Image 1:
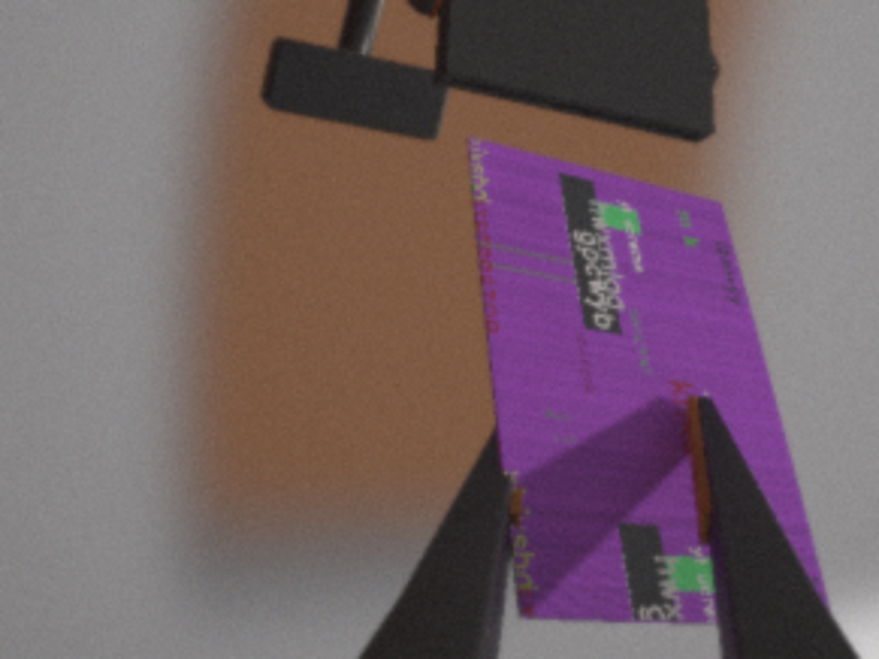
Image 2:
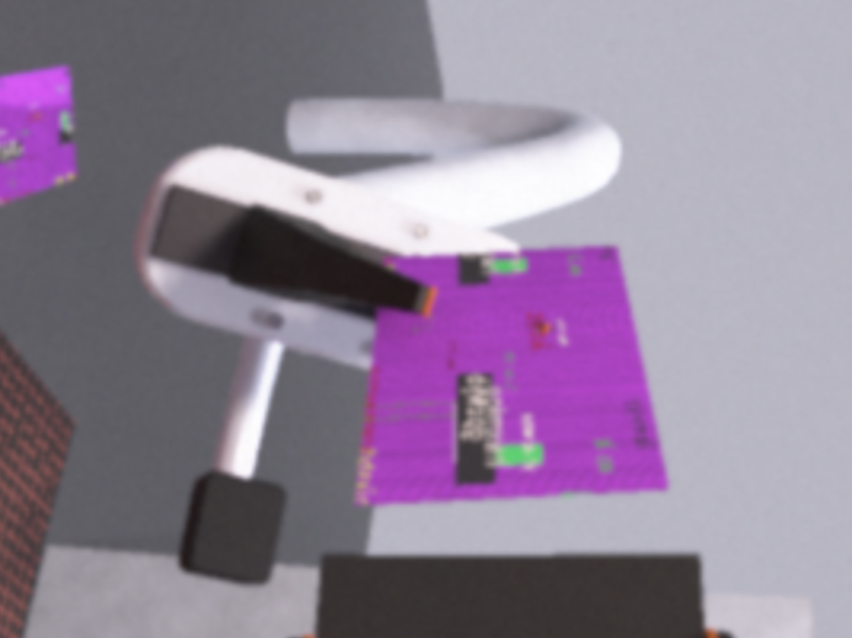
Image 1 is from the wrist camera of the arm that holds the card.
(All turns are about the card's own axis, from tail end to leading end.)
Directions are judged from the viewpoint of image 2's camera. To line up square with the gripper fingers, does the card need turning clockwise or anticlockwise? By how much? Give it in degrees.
clockwise, 30 degrees
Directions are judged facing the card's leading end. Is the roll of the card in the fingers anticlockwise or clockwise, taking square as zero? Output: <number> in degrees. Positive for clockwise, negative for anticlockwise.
-30
